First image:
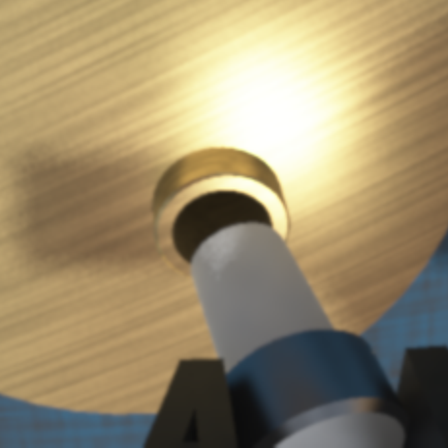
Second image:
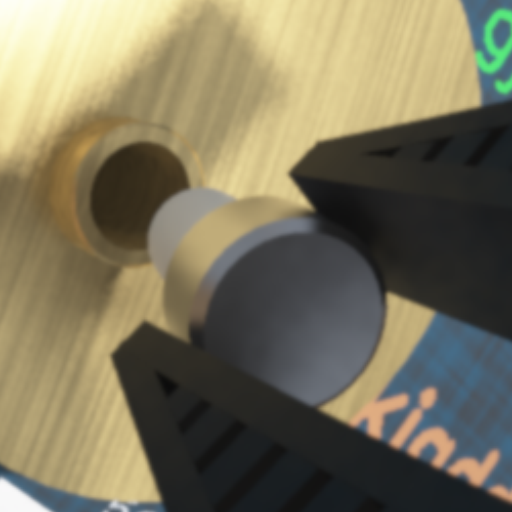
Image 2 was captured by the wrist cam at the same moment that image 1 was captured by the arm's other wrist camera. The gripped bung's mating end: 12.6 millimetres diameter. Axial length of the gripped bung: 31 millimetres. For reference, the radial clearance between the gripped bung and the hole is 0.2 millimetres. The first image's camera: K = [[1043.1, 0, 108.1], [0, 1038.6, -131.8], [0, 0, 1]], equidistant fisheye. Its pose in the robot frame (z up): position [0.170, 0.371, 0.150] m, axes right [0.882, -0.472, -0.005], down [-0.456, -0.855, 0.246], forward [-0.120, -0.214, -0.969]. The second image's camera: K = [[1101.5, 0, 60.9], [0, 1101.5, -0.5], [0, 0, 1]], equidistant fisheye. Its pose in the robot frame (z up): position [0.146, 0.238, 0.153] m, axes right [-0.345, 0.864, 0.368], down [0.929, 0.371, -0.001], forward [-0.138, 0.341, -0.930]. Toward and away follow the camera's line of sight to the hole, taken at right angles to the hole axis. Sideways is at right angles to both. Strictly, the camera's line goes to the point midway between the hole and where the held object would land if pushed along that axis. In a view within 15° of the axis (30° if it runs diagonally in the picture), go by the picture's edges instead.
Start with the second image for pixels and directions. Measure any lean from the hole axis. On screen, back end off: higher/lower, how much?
Lower, 6.7°
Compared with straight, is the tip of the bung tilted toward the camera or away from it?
The tip is tilted 12.1° away from the camera.
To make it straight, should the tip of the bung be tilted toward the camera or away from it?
The tip should be tilted 12.1° toward the camera.
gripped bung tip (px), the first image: (238, 260)
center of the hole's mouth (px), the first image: (222, 231)
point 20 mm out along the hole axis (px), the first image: (238, 329)
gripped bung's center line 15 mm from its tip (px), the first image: (278, 351)
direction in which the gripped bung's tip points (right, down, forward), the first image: [-0.19, -0.37, 0.91]
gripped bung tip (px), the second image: (200, 239)
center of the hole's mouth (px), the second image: (141, 196)
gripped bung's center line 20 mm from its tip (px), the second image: (256, 289)
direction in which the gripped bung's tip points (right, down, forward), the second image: [-0.14, -0.02, 0.99]
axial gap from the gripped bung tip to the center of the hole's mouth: 11.2 mm
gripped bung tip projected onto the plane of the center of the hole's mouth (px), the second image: (154, 221)
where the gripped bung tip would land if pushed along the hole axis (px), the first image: (229, 208)
